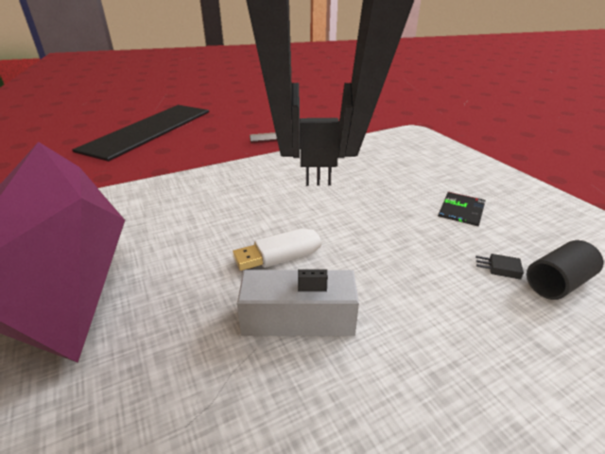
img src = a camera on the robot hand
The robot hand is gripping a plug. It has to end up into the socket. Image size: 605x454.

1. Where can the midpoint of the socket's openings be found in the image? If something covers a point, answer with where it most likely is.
(312, 272)

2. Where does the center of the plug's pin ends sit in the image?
(318, 185)

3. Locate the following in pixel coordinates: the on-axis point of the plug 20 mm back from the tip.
(319, 122)

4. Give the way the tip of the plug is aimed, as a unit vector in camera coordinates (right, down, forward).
[0.01, 0.86, 0.51]

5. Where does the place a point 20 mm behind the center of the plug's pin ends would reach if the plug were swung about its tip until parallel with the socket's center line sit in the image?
(320, 124)

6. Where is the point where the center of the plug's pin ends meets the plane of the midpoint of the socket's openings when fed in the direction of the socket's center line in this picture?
(315, 280)

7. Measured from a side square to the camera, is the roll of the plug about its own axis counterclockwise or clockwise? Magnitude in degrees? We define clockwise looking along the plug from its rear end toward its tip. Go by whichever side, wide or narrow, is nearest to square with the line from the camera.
counterclockwise, 2°

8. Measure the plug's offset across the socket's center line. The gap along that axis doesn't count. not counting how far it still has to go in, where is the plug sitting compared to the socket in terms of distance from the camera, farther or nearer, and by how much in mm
nearer, 4.1 mm

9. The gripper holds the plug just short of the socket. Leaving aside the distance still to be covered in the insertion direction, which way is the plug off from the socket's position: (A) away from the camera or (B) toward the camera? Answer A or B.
B

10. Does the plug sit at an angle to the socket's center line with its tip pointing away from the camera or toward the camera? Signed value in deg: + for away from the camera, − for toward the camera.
-4

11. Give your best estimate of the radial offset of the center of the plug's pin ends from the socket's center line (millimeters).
4.3 mm
